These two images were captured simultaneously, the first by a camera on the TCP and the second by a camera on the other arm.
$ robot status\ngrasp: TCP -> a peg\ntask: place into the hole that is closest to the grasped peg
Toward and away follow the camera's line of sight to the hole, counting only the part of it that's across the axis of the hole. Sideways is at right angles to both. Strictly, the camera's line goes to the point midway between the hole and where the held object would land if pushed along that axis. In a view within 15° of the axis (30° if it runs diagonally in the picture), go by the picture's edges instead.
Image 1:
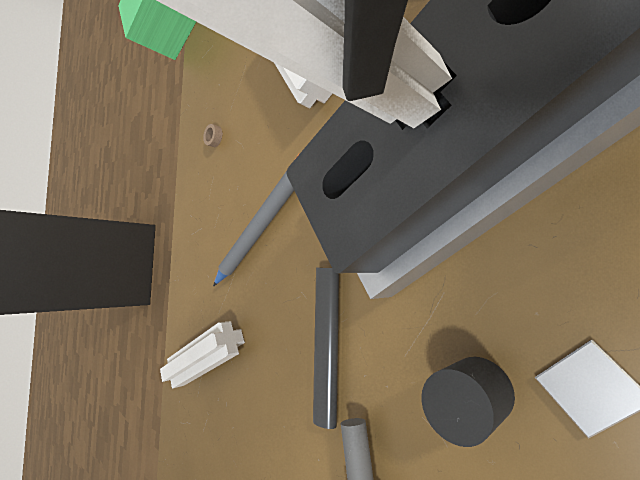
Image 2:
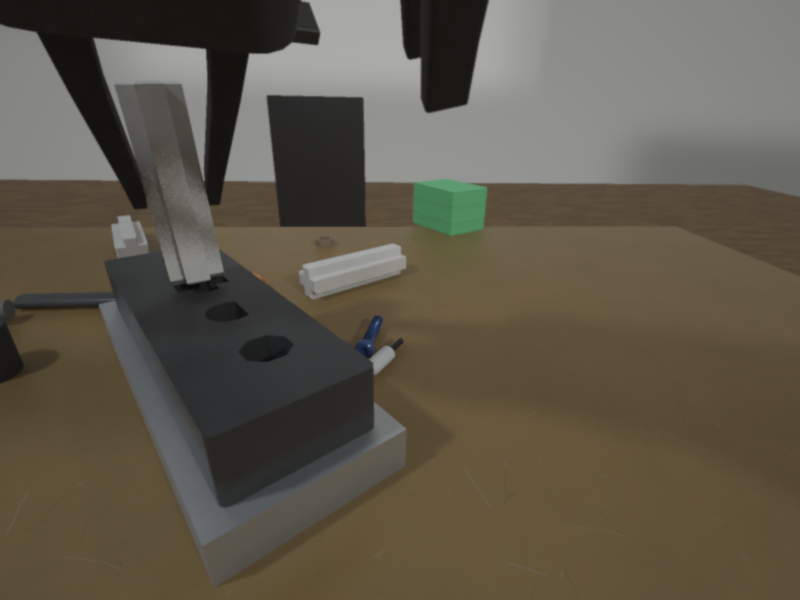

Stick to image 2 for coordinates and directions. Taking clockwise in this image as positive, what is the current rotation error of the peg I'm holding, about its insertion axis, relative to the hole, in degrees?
+12°
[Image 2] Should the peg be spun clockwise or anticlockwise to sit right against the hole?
anticlockwise
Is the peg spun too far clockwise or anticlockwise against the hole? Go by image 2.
clockwise
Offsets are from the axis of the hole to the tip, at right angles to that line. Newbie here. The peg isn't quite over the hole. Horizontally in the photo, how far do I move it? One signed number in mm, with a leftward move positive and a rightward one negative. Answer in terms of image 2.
-1.1 mm
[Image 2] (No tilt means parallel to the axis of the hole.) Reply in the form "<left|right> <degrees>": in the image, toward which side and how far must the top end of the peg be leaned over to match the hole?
right 3
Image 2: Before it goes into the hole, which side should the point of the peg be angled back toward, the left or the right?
It should be angled back toward the left.
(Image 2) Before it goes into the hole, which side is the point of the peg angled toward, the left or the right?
It's angled toward the right.
